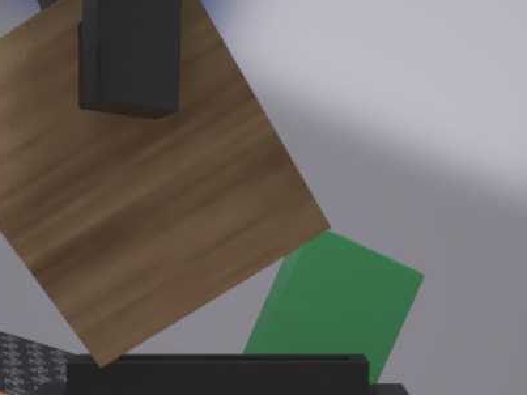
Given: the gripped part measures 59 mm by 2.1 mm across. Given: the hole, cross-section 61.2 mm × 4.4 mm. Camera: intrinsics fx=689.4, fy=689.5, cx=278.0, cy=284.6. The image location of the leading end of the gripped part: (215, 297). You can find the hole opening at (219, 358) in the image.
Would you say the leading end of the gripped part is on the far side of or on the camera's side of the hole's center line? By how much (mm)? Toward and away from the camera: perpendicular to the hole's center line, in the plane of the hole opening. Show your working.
Leading end at (215, 297), hole at (219, 358)
Gap along the axis ≈ 15.5 mm
Pushed straight in, it lands at (216, 367)
Its miss has a component of 8.5 px towards the camera
Scale that way ≈ 0.87 px/mm
Offset = 8.5 / 0.87 = 9.8 mm
So: 9.8 mm to the camera's side

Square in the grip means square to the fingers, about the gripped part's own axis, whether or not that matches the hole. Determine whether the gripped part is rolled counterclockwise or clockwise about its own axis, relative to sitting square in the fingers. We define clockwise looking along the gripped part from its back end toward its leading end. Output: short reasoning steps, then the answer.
Across its leading end, its midline runs from (103, 365) to (329, 228)
Square in the fingers, that would run from (110, 382) to (302, 226)
So it's rolled about 31° clockwise
So: clockwise

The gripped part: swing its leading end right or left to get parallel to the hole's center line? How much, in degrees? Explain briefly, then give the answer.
Leading end at (215, 297)
50 mm back along its center line: (82, 93)
If it were straight, that would be at (213, 63)
The difference has a component of 128.4 px left
At about 4.92 px/mm, that's 128.4 / 4.92 = 26.1 mm
Its back end leans asin(26.1 / 50) = 31° that way, so its leading end points right
So: 31 degrees left

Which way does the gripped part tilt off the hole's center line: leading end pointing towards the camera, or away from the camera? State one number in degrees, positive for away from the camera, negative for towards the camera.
11

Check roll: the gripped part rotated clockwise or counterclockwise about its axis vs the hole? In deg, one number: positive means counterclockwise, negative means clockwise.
4

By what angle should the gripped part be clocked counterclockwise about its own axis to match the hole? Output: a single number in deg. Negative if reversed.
-4

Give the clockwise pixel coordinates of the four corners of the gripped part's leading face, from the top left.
(103, 363), (328, 227), (330, 228), (102, 367)

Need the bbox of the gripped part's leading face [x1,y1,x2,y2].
[102, 227, 330, 367]

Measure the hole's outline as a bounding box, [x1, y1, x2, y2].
[87, 356, 351, 360]

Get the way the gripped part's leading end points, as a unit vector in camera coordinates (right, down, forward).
[0.51, 0.82, 0.27]
